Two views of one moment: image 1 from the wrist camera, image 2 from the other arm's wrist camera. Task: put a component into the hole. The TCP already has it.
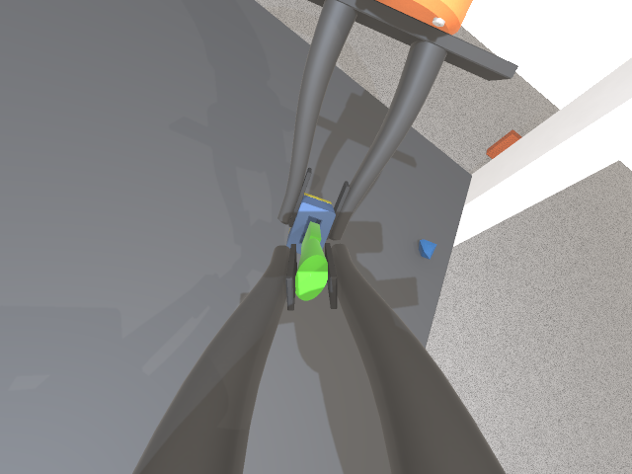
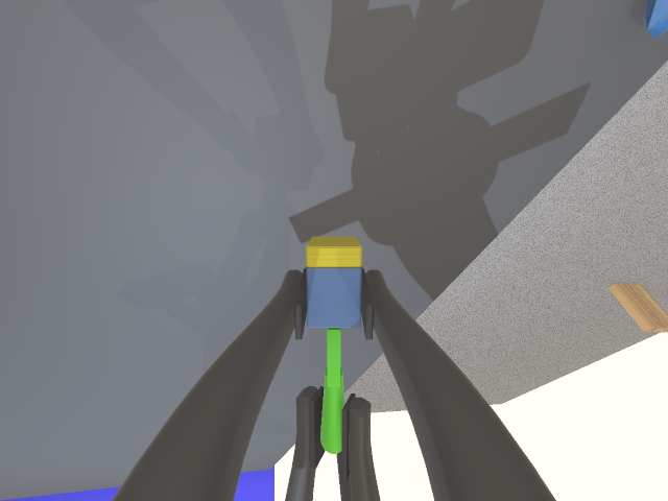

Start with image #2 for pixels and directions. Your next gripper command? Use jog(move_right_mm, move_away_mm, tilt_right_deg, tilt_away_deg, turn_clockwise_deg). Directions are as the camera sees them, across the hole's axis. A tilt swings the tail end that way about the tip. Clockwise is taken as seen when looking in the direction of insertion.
jog(0.0, -0.1, 0, 0, 0)

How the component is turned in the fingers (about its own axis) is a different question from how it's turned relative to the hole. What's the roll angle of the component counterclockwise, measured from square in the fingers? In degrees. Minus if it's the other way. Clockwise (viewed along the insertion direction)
-21

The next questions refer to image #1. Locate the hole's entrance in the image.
(310, 232)

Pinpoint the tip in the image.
(310, 234)

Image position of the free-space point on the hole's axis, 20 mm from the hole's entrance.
(310, 243)

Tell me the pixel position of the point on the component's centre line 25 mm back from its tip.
(310, 250)

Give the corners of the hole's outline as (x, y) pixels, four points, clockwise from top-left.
(309, 216), (321, 220), (311, 246), (299, 242)

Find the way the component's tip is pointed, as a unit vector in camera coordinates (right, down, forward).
[-0.02, -0.32, 0.95]

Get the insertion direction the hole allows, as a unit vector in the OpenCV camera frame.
[-0.03, -0.32, 0.95]

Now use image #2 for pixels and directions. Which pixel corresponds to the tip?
(333, 323)

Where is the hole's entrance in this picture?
(334, 313)

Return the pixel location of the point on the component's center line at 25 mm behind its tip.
(333, 376)

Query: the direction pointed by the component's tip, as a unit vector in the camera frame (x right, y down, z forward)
[0.00, -0.99, -0.17]

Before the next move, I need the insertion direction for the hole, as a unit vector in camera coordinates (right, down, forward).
[0.00, -0.99, -0.17]

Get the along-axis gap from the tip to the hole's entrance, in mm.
4.2 mm

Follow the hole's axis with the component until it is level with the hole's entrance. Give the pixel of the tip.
(333, 313)

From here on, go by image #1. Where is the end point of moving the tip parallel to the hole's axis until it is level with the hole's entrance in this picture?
(310, 232)

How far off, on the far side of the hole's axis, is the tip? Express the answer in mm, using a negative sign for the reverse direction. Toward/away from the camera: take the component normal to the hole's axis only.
0.1
